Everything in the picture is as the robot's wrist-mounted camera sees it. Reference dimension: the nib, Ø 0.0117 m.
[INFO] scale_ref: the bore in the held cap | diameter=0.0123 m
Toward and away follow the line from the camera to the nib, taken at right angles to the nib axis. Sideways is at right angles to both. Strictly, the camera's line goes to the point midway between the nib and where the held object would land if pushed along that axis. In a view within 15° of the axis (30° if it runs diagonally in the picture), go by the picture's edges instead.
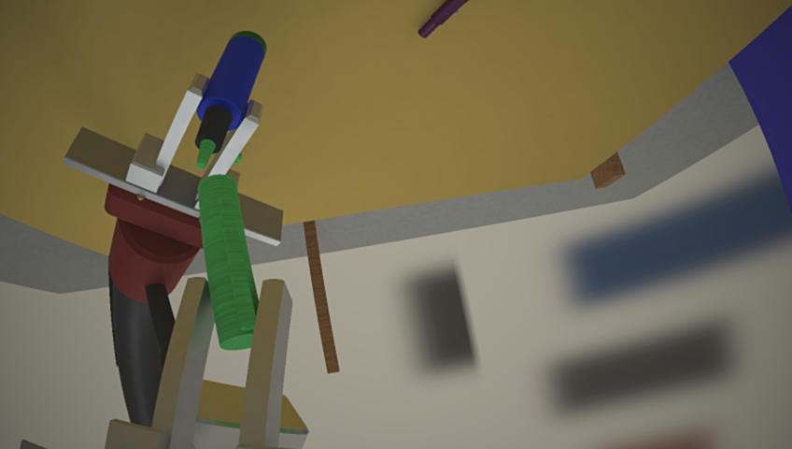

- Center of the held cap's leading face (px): (217, 187)
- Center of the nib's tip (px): (200, 165)
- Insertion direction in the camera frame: [-0.03, -0.86, 0.51]
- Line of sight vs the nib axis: 55°
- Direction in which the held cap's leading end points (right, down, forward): [-0.35, -0.82, 0.45]
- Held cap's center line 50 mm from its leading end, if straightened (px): (187, 324)
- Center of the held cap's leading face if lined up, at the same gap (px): (198, 173)
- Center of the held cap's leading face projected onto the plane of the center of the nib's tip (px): (219, 179)

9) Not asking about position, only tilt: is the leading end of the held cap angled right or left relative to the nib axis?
Left

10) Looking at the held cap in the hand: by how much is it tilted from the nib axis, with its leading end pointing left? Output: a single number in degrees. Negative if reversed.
17

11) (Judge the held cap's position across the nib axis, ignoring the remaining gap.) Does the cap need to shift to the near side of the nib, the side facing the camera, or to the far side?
near

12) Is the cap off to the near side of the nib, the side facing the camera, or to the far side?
far
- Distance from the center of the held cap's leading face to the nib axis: 9 mm
